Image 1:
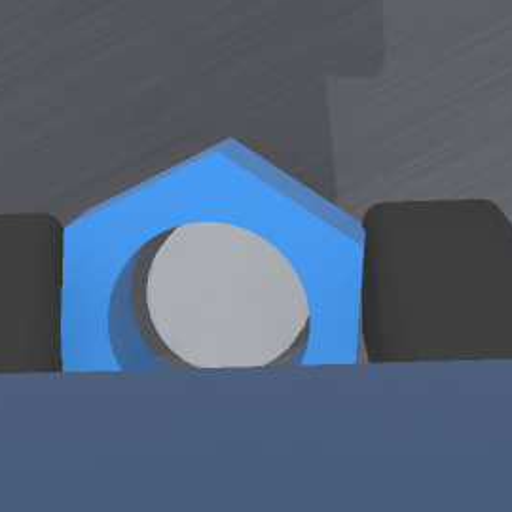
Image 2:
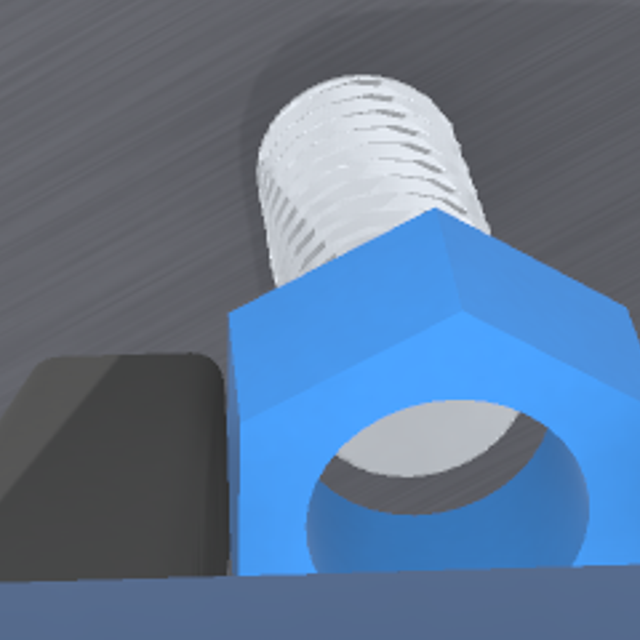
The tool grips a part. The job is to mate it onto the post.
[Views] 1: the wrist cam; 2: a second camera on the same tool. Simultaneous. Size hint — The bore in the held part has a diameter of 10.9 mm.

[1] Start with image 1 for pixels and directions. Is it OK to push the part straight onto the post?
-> Yes. It's lined up and straight, so slide it straight on.
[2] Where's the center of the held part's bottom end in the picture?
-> [223, 295]
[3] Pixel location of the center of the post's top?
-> [226, 294]
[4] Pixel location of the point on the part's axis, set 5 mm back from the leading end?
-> [214, 310]
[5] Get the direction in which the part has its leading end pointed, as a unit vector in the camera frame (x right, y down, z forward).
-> [0.12, -0.18, 0.98]
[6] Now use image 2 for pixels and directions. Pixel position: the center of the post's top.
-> [417, 384]
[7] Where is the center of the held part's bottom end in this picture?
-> [422, 405]
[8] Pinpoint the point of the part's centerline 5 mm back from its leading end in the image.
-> [437, 471]
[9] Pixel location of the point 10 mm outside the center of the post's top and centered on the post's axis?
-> [455, 521]
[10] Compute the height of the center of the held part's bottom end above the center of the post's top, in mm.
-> 1.3 mm
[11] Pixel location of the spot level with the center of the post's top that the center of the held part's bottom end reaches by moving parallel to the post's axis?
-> [417, 387]
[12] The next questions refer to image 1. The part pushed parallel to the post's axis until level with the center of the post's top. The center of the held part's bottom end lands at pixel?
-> [226, 291]
